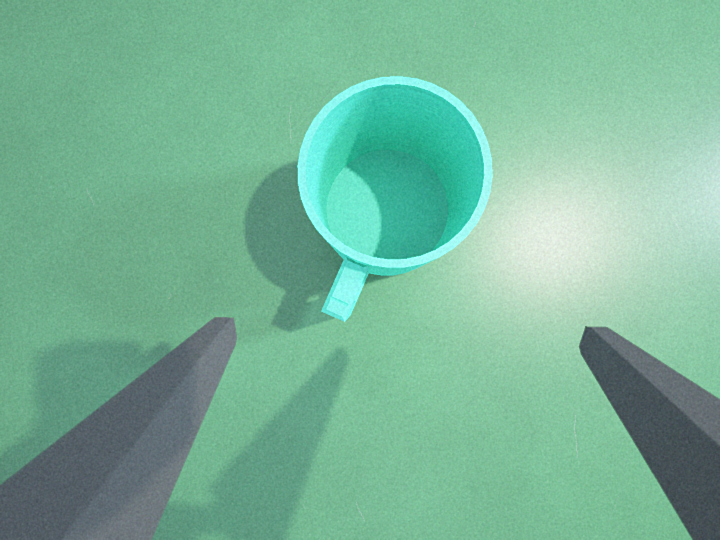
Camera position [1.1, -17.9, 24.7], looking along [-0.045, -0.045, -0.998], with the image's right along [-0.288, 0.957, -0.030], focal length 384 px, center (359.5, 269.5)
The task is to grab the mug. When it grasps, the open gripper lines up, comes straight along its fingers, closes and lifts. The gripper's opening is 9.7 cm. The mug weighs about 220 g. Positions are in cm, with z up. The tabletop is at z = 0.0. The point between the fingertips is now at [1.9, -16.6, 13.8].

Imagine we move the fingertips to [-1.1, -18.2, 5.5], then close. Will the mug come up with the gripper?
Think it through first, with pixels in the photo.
Open fingertips: [281, 246] and [475, 250]
Their height above the table: 5.5 cm
Way in: clear.
The fingers overlap it by 2.9 cm from their tips.
Width at the pads: 5.7 cm
Once gripped, the pads press on it head-on.
Weight: about 220 g
Center of mass: [385, 207]
The pads can hold that.
Answer: Yes.

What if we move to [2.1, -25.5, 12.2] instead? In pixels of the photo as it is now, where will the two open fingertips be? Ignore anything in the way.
[1, 252] and [287, 258]

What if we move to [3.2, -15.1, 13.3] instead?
[277, 383] and [613, 393]

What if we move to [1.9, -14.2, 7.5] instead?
[336, 330] and [557, 335]

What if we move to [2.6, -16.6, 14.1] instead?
[224, 351] and [581, 361]

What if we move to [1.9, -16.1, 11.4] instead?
[273, 324] and [556, 332]

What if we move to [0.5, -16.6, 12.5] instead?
[262, 282] and [570, 289]

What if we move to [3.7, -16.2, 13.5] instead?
[234, 389] and [575, 400]
